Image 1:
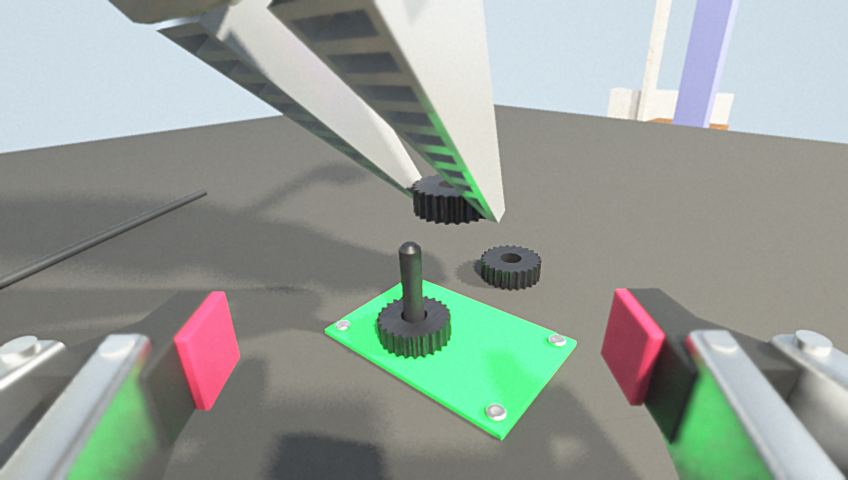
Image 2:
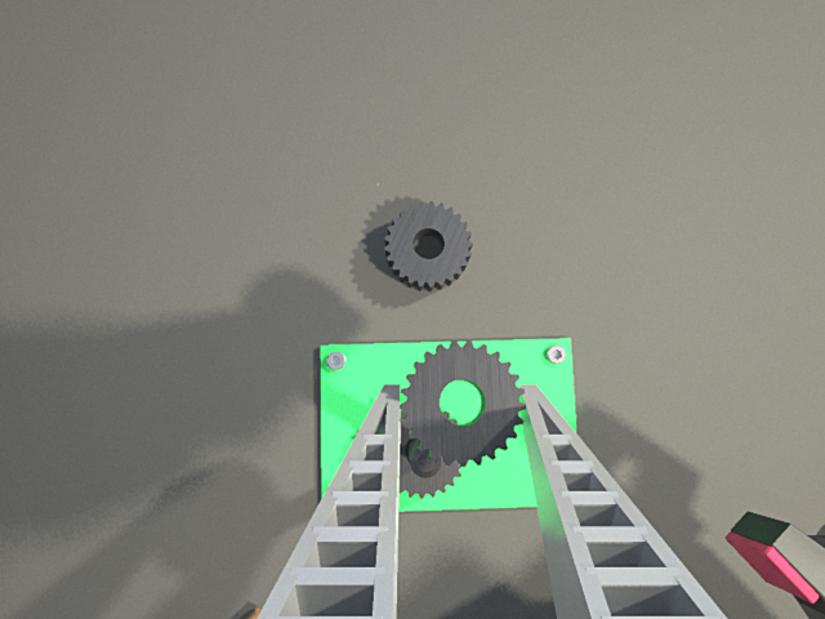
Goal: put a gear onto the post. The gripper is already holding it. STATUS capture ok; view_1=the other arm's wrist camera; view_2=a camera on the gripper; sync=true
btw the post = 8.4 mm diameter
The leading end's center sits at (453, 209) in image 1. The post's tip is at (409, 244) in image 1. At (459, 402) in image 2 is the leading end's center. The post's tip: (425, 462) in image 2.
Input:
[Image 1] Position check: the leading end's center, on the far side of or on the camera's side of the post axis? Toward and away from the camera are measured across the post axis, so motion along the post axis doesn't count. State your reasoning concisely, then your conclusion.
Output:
Leading end at (453, 209), post at (409, 244)
Gap along the axis ≈ 10.2 mm
Pushed straight on, it lands at (454, 234)
Its miss has a component of 7.4 px away from the camera
Scale that way ≈ 1.14 px/mm
Offset = 7.4 / 1.14 = 6.5 mm
Answer: Far side
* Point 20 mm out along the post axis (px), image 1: (406, 192)
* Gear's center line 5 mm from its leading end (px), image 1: (453, 196)
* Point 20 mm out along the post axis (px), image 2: (429, 473)
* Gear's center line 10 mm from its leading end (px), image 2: (462, 402)
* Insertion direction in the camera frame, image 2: [-0.02, 0.13, 0.99]
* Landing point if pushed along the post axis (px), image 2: (455, 401)

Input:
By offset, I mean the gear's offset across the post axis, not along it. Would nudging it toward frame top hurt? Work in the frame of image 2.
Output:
Yes

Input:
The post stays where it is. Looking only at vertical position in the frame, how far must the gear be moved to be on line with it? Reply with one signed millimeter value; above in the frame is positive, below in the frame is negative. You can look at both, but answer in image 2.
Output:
-16.2 mm

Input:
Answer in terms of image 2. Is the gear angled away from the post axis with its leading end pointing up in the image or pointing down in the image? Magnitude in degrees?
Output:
Down, 1 degree
